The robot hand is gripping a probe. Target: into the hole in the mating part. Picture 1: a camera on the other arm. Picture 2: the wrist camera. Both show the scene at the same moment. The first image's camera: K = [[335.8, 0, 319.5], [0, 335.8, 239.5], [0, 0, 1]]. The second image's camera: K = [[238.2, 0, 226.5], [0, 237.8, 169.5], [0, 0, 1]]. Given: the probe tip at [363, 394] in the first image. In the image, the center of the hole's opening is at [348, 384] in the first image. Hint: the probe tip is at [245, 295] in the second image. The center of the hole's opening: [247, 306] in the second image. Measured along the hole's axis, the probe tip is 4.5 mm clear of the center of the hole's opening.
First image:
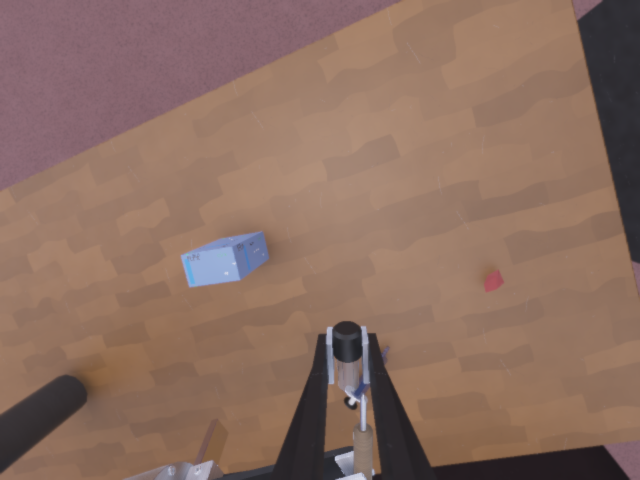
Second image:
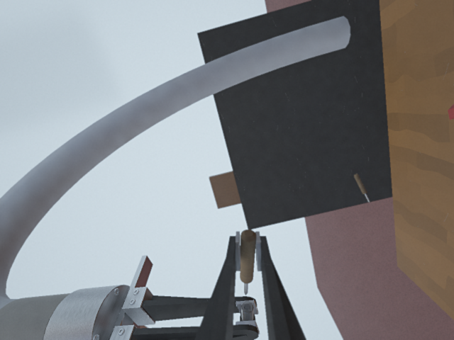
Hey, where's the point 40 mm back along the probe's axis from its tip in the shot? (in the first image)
[362, 456]

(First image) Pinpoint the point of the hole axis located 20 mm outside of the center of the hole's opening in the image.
[350, 419]

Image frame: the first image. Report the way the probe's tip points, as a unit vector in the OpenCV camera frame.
[-0.05, -0.91, -0.40]

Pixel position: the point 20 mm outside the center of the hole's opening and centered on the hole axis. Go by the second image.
[246, 291]

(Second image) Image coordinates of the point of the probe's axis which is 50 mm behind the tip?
[247, 251]

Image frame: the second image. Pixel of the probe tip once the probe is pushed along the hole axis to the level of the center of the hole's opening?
[245, 298]

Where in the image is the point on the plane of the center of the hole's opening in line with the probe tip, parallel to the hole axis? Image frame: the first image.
[363, 386]

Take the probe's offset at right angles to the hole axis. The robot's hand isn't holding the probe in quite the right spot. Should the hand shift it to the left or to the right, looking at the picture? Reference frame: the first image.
It should shift it to the left.

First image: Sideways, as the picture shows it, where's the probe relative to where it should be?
Too far right

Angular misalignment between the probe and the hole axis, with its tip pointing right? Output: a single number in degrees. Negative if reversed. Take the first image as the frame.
1

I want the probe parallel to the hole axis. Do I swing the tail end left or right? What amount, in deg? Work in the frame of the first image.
right, 1°

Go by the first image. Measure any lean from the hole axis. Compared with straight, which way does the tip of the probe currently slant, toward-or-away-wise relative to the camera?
Toward the camera

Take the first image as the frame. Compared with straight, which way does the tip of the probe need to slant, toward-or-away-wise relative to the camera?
Away from the camera
